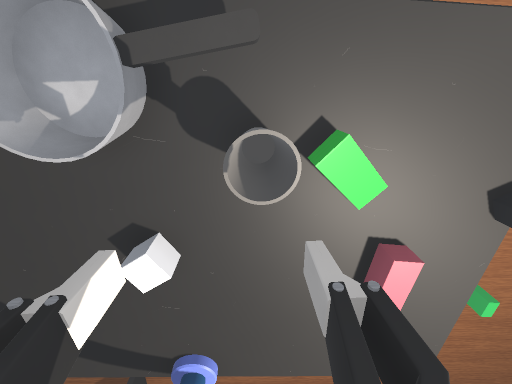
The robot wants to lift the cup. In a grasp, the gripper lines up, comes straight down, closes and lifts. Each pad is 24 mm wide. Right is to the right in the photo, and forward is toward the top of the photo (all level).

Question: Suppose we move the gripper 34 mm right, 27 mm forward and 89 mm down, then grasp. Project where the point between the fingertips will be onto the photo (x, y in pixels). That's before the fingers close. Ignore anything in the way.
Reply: [263, 171]

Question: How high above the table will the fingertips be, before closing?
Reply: 91 mm

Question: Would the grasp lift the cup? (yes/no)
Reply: yes
